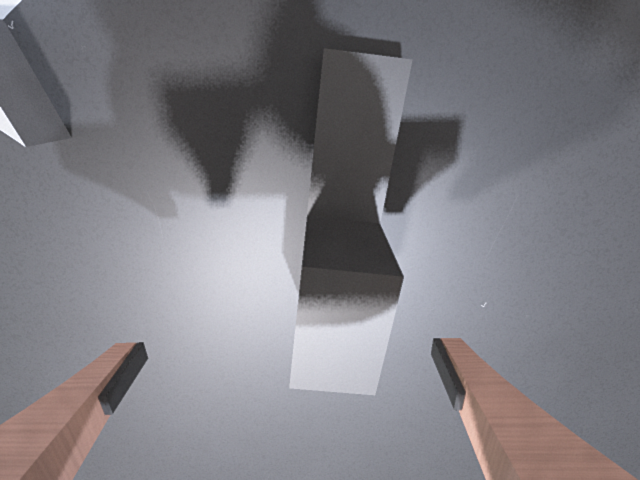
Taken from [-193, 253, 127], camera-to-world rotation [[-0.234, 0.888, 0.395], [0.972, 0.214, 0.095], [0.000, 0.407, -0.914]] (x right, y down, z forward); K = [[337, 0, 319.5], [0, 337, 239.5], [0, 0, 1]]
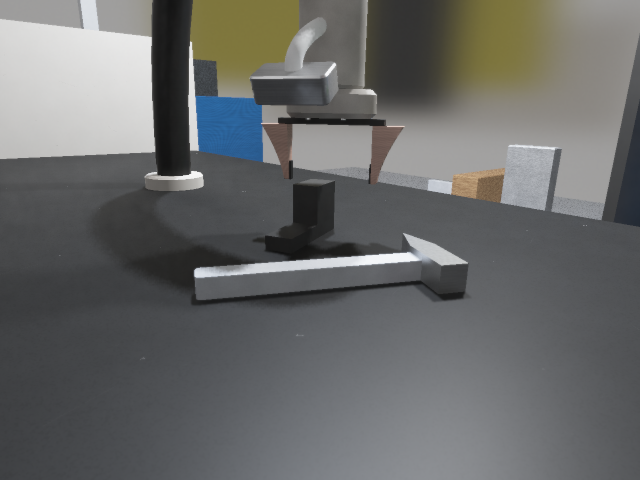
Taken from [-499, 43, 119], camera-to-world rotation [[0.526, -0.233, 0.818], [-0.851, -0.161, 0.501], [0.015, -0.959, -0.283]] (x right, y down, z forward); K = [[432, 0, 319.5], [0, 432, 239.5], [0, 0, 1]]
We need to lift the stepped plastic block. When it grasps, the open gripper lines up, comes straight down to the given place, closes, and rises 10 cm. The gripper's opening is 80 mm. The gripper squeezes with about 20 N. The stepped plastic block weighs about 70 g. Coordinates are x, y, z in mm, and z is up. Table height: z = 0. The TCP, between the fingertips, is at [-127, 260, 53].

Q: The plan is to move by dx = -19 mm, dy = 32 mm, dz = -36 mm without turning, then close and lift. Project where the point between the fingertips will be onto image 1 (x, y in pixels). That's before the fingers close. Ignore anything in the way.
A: [392, 253]

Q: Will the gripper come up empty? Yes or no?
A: No

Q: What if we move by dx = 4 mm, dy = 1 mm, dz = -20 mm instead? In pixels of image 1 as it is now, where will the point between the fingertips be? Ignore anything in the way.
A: [295, 317]

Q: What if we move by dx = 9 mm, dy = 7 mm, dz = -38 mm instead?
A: [310, 300]

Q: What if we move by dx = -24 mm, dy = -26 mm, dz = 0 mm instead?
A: [203, 255]

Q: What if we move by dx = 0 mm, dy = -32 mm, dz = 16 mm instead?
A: [145, 369]

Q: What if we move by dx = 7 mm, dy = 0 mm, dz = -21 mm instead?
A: [290, 319]

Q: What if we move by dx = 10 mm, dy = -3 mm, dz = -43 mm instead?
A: [286, 291]
